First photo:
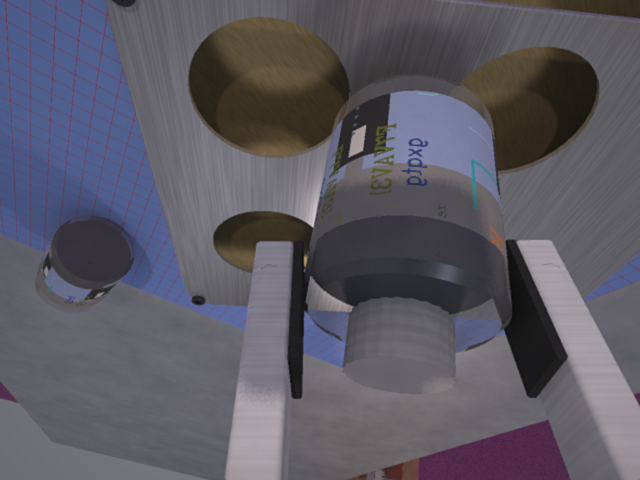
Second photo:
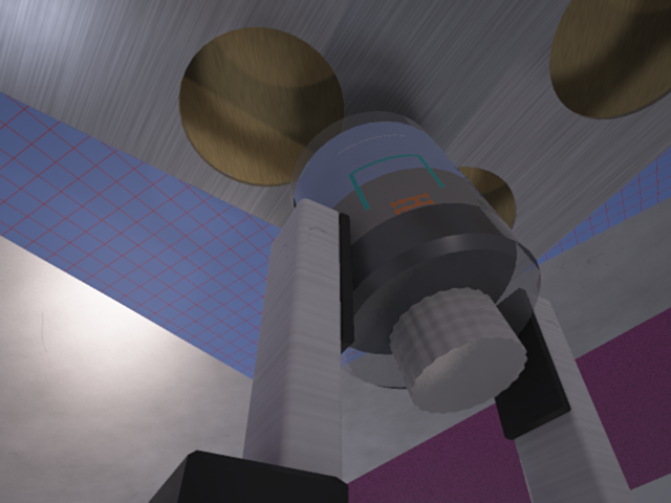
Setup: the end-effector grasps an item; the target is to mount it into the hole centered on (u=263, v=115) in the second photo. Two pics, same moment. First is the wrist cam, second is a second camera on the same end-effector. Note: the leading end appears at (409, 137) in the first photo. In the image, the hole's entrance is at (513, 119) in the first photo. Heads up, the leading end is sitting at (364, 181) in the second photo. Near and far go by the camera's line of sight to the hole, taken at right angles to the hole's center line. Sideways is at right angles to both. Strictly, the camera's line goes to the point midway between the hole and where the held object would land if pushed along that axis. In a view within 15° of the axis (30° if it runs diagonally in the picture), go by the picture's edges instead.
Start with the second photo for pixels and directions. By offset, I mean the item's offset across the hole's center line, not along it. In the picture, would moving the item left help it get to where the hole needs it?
Yes
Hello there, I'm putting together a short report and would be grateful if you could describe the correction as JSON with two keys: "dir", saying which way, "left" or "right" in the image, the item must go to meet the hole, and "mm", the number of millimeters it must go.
{"dir": "left", "mm": 26.9}
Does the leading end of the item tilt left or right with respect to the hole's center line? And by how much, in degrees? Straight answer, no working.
9° left
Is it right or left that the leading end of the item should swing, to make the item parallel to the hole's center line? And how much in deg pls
9° right
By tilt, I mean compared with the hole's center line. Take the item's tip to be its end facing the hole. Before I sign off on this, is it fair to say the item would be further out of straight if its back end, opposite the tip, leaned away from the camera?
Yes
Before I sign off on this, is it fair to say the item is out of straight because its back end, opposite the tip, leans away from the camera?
Yes
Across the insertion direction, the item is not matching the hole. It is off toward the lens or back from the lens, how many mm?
Back from the lens, 18.4 mm.
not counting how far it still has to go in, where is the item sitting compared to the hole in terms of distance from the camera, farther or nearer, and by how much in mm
farther, 18.4 mm
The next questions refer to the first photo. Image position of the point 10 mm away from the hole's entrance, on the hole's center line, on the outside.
(522, 141)
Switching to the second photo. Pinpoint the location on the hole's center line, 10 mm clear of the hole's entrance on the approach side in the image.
(261, 130)
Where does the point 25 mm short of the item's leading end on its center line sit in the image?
(391, 232)
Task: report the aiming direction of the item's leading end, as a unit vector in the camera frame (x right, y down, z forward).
[-0.23, -0.63, 0.75]
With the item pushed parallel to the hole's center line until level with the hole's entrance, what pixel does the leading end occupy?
(359, 165)
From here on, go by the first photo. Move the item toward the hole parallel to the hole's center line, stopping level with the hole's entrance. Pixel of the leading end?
(406, 116)
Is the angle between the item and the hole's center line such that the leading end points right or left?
right
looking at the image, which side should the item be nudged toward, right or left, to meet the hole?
right
